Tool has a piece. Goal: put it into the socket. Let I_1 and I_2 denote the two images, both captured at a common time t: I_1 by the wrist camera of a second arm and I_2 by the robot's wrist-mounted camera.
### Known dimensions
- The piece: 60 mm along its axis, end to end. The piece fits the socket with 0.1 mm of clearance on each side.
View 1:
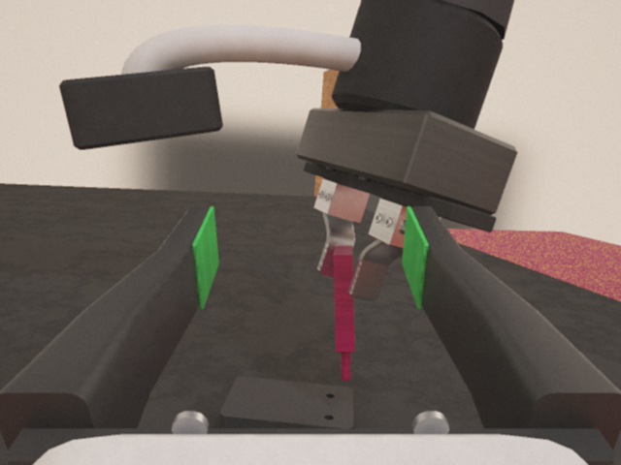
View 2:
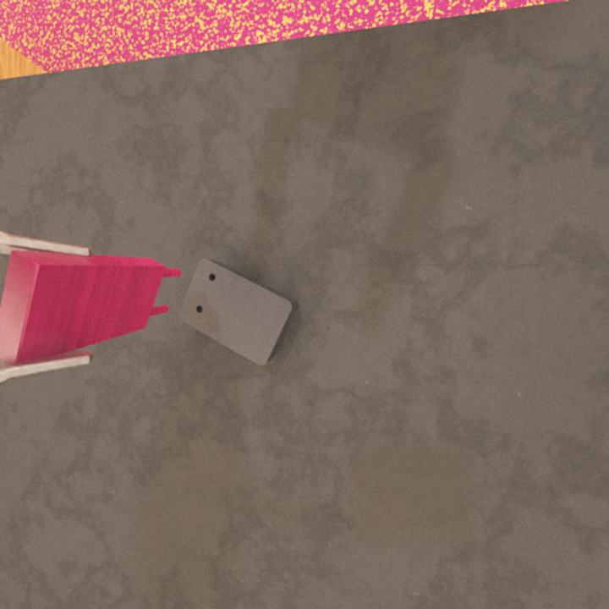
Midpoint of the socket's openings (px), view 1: (329, 406)
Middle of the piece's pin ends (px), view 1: (346, 371)
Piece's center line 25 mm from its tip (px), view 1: (345, 321)
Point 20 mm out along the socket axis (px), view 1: (332, 368)
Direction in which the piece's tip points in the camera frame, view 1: [0.03, 0.99, 0.10]
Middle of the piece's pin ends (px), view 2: (171, 290)
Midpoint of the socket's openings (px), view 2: (205, 293)
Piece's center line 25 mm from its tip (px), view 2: (129, 296)
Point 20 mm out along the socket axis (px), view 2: (180, 293)
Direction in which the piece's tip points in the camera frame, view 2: [0.14, -0.15, 0.98]
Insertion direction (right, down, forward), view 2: [0.21, -0.05, 0.98]
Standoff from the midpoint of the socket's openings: 18.2 mm
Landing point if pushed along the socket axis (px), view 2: (195, 291)
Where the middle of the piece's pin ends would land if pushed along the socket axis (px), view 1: (343, 405)
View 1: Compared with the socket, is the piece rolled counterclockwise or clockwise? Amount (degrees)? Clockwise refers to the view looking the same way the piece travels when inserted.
1 deg clockwise
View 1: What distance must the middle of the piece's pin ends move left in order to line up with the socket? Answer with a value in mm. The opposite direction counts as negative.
6.6
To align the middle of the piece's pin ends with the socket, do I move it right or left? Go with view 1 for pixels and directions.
Left
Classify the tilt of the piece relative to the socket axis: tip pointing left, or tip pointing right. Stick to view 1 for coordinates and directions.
Right
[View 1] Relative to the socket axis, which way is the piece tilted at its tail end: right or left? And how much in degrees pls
6 deg left
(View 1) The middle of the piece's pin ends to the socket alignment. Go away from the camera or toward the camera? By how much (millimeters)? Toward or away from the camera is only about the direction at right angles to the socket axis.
1.9 mm toward
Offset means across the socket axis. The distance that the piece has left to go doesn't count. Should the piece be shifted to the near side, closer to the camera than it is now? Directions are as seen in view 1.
Yes
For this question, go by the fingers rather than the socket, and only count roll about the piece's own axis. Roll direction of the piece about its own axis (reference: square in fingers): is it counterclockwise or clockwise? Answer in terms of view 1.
Clockwise
